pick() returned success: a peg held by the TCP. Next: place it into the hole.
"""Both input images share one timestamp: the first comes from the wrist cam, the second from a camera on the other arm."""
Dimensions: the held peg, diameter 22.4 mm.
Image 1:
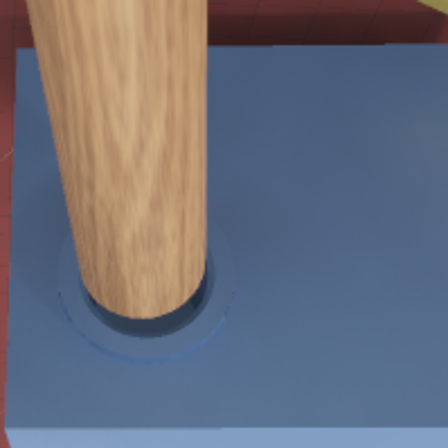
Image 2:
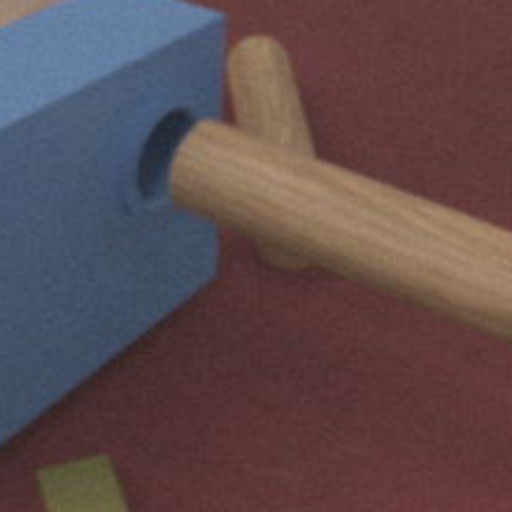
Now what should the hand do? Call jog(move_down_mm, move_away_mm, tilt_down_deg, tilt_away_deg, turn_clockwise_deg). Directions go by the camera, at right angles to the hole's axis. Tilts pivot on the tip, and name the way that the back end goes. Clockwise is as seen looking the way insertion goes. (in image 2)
jog(0.7, -0.5, -1, -4, 0)
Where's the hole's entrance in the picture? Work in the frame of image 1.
(146, 271)
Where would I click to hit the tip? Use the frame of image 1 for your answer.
(142, 259)
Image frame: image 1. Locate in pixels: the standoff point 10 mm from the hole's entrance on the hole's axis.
(146, 251)
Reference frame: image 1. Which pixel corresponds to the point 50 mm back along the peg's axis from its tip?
(128, 112)
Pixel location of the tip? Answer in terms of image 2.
(196, 163)
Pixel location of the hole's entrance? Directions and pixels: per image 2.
(169, 157)
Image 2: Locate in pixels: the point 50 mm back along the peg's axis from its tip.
(383, 238)
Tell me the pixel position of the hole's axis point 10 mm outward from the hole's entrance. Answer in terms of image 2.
(203, 170)
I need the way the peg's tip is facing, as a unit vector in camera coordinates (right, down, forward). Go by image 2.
[-0.89, -0.30, 0.33]
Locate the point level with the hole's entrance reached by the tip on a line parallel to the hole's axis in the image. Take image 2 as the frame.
(171, 154)
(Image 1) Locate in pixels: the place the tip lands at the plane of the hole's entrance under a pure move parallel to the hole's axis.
(141, 273)
